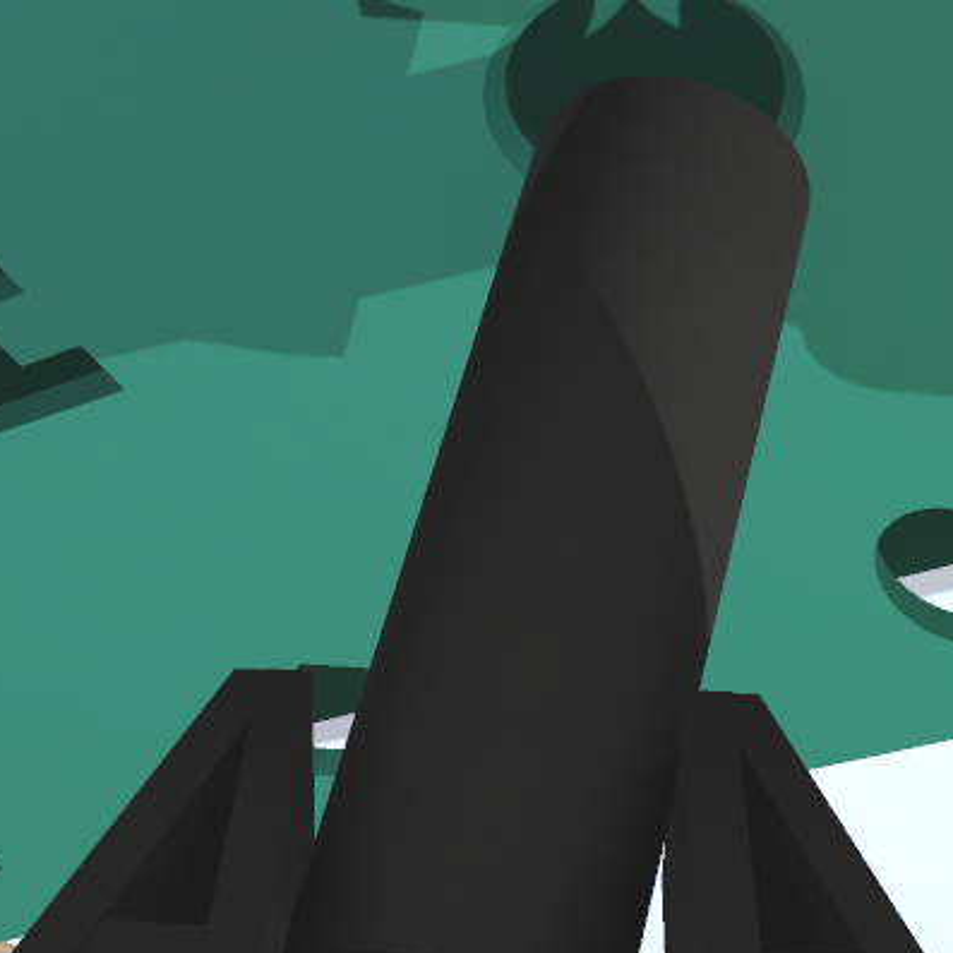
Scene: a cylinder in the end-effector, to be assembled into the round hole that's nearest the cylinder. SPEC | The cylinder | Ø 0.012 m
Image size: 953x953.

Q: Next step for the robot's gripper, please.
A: Swing the cylinder's back end 9° right, pivoting on its tip. Move the cylinder 1.4 mm left and 0.8 mm towards the camera. Then push it straight in.

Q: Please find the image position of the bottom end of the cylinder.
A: (670, 183)

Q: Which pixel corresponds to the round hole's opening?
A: (643, 103)

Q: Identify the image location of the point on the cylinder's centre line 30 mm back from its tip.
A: (510, 772)

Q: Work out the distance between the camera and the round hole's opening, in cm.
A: 10.7 cm

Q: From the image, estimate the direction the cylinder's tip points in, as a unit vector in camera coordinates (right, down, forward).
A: [0.24, -0.82, 0.52]

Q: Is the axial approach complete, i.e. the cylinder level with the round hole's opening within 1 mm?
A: no

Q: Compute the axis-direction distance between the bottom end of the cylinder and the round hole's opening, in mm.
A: 3.9 mm

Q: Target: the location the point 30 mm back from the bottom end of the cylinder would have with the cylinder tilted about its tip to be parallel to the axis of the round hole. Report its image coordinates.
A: (641, 788)

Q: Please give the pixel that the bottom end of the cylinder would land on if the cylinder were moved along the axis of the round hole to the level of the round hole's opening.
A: (674, 118)
